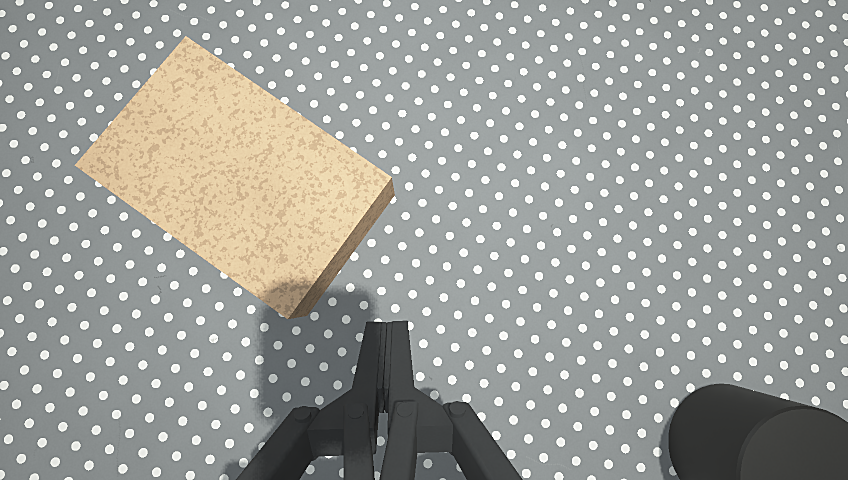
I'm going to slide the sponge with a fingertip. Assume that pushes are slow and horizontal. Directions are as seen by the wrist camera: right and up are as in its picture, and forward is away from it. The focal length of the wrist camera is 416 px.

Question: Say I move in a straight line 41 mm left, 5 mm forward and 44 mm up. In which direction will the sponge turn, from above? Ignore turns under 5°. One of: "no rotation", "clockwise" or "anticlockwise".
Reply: no rotation
